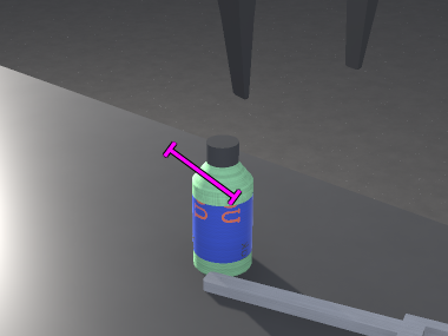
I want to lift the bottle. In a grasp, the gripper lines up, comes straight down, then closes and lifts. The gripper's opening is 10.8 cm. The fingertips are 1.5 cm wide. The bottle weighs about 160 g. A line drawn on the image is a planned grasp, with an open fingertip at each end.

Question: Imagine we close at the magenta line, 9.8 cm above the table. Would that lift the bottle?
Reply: No
